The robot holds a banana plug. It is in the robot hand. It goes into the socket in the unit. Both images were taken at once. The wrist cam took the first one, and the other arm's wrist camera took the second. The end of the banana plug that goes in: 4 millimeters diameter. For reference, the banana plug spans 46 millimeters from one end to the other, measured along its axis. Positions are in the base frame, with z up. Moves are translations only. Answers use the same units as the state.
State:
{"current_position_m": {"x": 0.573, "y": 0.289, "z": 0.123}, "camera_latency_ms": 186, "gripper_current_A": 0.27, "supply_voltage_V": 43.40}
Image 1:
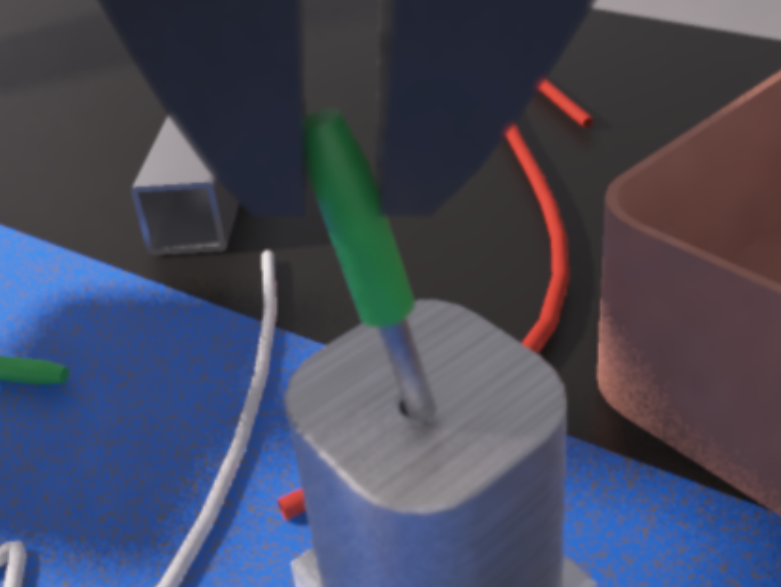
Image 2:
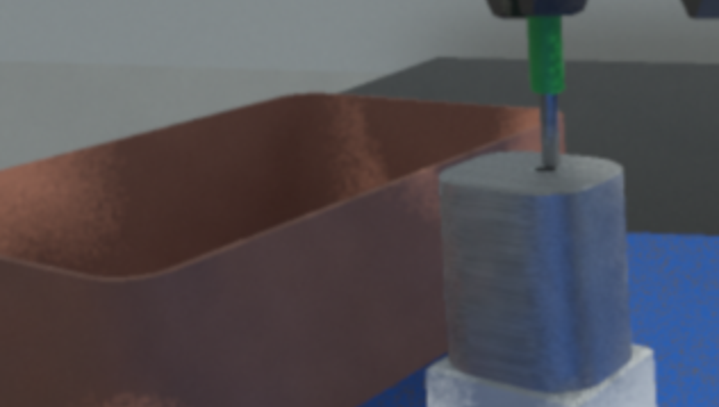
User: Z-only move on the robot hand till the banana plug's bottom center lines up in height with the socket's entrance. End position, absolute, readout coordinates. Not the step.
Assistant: {"x": 0.573, "y": 0.289, "z": 0.122}
